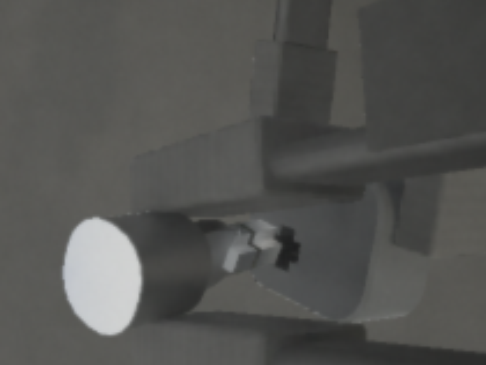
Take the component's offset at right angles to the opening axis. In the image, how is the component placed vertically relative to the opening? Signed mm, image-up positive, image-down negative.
+1 mm
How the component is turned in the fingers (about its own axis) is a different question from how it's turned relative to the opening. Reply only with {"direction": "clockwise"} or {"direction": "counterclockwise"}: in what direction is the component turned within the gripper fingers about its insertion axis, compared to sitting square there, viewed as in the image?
{"direction": "clockwise"}
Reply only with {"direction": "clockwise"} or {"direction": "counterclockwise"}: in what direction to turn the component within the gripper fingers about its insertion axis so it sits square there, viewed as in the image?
{"direction": "counterclockwise"}
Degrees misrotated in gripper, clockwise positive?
+29°
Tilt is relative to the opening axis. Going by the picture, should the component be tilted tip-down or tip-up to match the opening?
tip-down
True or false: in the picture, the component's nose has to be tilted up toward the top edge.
False
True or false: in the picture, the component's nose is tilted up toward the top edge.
True
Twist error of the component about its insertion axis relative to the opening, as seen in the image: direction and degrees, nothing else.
clockwise 13°
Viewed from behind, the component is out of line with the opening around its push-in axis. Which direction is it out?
Clockwise
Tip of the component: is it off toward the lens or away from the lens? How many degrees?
Away from the lens, 16°
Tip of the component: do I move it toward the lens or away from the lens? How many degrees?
Toward the lens, 16°
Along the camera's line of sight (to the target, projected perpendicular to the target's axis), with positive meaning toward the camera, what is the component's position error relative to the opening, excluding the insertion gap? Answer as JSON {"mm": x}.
{"mm": 5}
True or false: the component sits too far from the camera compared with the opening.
False
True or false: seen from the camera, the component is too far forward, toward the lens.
True
